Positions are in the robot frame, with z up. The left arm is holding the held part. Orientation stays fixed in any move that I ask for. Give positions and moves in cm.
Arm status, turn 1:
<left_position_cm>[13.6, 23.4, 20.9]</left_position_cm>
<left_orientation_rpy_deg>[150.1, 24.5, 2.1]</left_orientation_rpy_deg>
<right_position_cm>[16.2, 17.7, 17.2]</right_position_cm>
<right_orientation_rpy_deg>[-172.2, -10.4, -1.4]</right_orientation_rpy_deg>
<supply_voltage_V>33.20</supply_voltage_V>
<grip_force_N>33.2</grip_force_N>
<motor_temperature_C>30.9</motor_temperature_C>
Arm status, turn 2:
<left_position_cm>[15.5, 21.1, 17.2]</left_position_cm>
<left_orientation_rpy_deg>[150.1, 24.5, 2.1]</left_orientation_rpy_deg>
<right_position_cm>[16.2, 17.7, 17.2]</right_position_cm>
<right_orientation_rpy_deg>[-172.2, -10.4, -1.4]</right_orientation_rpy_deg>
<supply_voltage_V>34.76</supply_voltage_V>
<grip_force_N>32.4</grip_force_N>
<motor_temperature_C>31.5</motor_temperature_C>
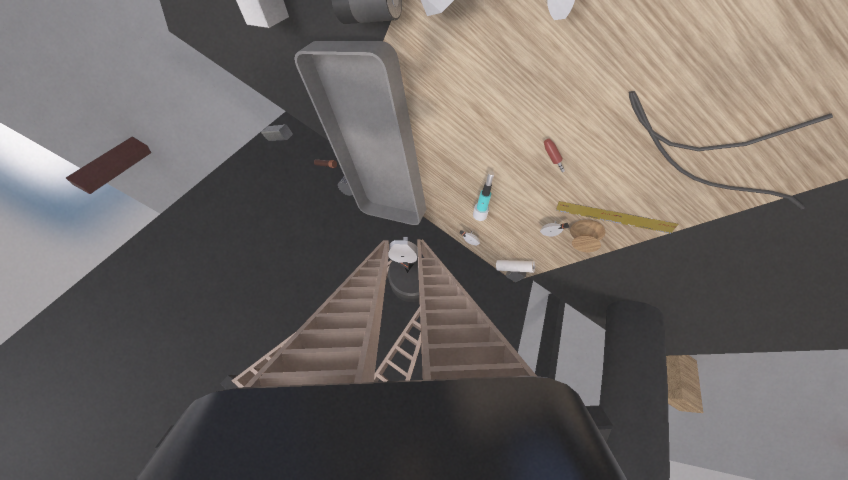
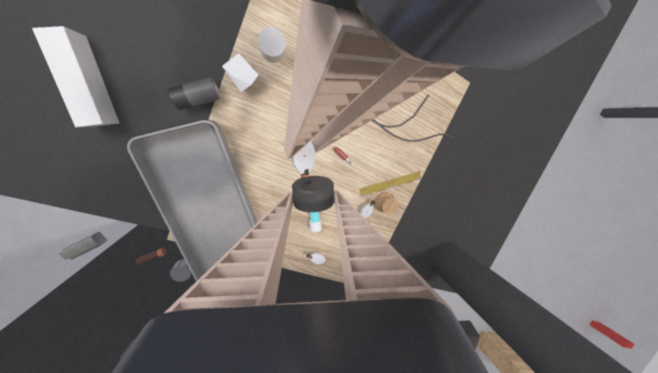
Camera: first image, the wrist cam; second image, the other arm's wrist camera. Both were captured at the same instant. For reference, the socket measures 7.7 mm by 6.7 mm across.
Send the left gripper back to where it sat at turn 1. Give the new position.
[13.6, 23.4, 20.9]

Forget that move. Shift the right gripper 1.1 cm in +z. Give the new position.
[16.2, 17.7, 18.3]
